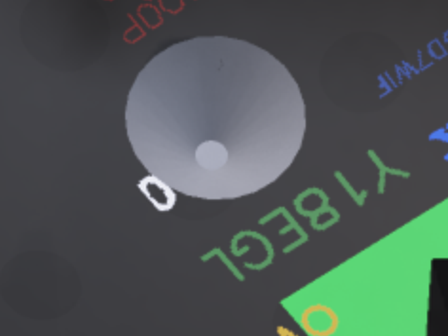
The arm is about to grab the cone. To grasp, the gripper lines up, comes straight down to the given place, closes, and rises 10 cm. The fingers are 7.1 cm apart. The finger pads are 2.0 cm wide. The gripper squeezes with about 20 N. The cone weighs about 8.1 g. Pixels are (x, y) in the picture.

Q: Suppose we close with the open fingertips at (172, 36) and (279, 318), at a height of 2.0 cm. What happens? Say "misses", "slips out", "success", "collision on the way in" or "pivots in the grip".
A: misses
